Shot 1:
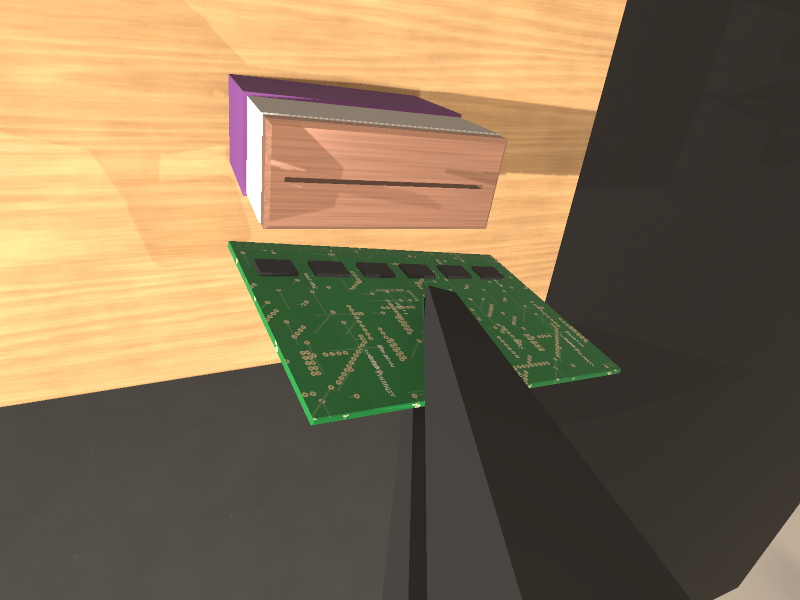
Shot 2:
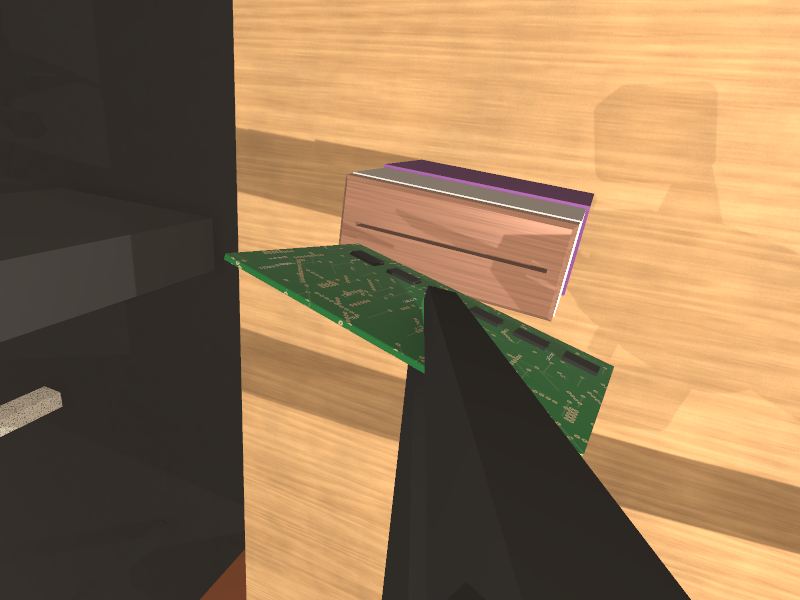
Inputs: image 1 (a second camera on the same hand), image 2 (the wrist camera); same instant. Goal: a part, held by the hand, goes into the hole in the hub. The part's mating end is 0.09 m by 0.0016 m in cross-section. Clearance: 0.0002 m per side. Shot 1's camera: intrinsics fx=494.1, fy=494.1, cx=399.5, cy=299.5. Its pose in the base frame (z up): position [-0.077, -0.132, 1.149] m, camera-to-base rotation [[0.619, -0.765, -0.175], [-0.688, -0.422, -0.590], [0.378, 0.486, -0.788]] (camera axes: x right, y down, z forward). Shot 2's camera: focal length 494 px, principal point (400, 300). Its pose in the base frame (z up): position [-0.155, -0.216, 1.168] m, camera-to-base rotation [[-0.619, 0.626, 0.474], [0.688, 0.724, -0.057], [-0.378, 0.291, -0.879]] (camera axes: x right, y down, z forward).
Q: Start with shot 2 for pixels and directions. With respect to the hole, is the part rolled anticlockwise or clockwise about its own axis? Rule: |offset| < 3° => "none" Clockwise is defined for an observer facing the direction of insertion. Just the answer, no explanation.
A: clockwise
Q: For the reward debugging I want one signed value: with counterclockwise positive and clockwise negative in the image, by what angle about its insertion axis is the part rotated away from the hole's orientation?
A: -8°
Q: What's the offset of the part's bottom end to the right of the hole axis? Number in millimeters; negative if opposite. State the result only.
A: 28.7
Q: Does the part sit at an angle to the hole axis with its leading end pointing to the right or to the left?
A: right
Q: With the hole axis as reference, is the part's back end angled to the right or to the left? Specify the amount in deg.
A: 6° left
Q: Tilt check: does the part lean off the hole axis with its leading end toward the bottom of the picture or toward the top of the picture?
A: down
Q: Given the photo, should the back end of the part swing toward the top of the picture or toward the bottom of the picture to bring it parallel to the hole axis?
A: down
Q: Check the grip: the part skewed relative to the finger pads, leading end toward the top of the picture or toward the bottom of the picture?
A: down
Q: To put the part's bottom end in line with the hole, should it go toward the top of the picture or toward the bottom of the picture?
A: up
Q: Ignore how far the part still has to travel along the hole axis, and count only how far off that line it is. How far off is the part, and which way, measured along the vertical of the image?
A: 2.5 mm toward the bottom
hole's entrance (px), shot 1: (392, 183)
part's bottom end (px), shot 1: (381, 251)
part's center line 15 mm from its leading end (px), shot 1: (404, 278)
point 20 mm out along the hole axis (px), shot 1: (411, 199)
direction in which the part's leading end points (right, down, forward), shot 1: [-0.47, -0.58, 0.67]
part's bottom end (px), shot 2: (471, 300)
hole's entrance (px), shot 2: (445, 245)
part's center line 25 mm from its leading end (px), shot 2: (440, 313)
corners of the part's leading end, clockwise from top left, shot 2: (364, 245), (606, 362), (604, 367), (362, 250)
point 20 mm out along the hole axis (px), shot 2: (430, 255)
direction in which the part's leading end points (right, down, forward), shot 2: [0.47, -0.14, 0.87]
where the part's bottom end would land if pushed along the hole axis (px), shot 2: (509, 256)
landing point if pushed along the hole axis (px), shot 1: (325, 186)
